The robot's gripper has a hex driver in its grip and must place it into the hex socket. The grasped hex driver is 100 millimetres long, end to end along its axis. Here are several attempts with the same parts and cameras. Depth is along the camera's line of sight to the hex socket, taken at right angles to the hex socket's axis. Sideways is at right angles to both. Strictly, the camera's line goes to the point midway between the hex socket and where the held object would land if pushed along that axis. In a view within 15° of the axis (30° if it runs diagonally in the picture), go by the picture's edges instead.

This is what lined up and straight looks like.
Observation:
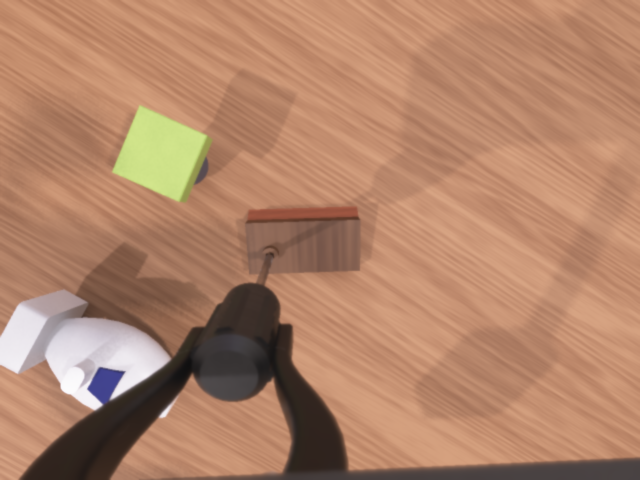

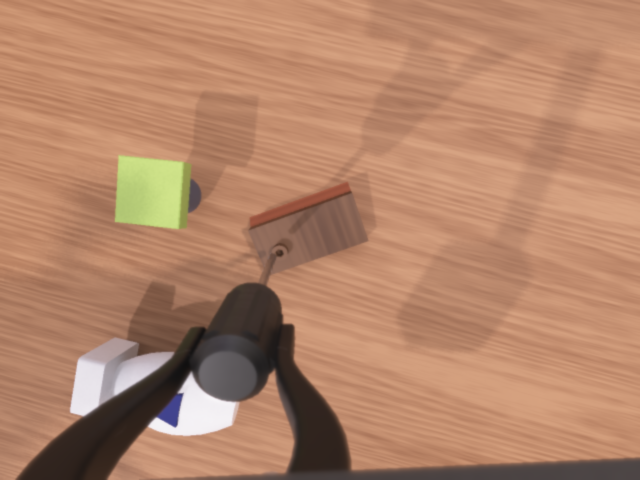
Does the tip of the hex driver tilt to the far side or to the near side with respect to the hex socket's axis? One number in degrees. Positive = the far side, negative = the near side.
0
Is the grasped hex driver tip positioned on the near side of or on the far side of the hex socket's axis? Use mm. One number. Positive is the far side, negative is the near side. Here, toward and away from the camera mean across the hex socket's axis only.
-0.9
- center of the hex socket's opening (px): (279, 253)
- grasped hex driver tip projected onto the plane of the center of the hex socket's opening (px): (275, 250)

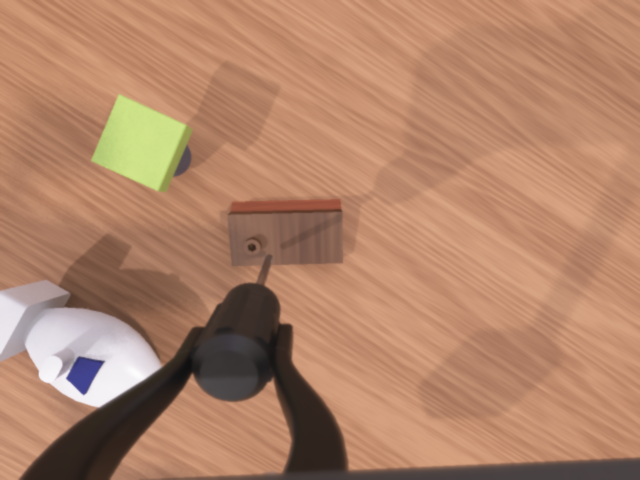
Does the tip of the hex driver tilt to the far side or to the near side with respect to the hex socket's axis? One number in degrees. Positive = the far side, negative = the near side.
0
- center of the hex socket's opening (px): (251, 247)
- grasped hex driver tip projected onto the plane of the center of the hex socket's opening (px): (270, 255)

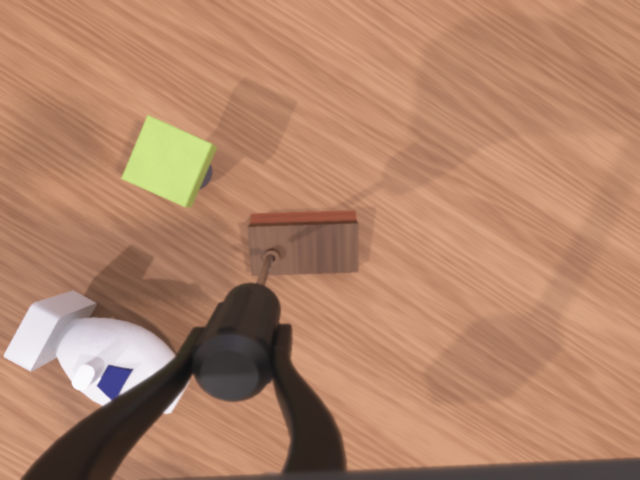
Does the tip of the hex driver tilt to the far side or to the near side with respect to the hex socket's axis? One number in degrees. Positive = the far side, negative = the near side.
0
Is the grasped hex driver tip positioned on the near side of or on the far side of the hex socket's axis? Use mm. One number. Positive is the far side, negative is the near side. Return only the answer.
-3.5
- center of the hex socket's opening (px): (271, 258)
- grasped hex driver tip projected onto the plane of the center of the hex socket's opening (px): (271, 252)
